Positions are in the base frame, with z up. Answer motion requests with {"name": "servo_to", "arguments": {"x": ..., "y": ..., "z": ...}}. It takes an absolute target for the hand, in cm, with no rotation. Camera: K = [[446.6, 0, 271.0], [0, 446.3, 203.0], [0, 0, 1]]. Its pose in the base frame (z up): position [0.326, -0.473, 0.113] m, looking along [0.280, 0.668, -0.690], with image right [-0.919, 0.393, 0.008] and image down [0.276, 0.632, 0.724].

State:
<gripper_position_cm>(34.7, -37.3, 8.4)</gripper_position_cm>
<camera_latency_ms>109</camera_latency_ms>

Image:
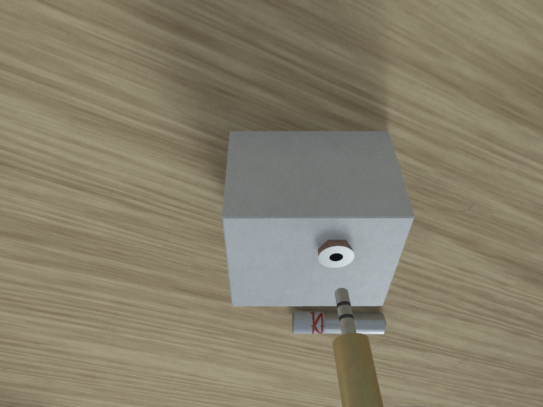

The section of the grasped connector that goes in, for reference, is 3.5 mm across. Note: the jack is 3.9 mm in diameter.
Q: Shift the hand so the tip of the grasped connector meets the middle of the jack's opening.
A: {"name": "servo_to", "arguments": {"x": 34.7, "y": -37.2, "z": 7.3}}
